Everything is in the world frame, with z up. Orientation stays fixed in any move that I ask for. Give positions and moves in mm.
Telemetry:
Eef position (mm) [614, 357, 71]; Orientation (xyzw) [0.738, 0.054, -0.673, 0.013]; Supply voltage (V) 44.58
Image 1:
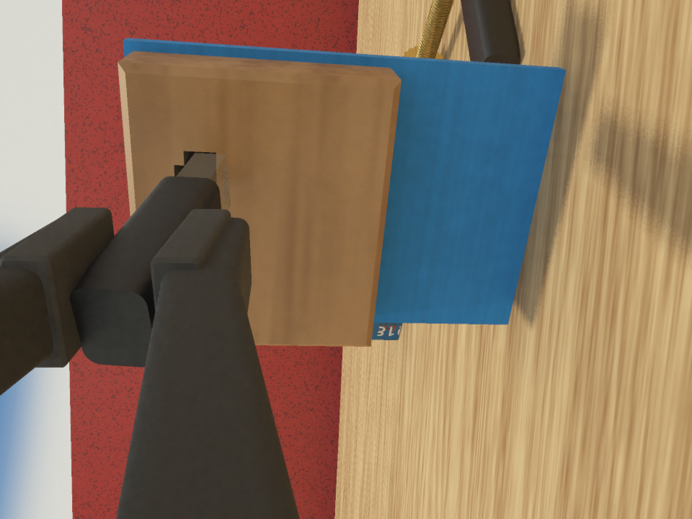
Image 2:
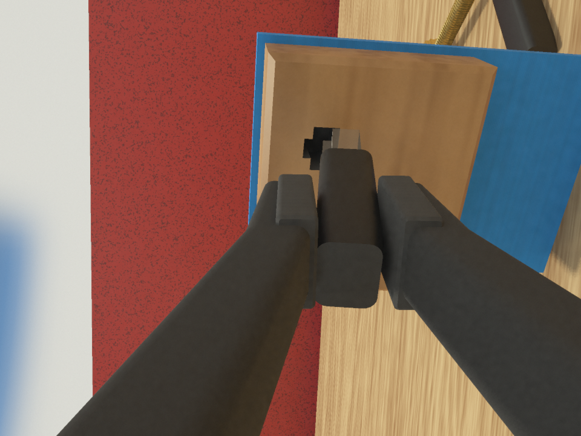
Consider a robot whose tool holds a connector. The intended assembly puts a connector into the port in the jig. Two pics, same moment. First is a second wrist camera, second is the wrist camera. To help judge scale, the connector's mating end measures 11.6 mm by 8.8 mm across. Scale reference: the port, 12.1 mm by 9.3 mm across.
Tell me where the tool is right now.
[614, 357, 71]
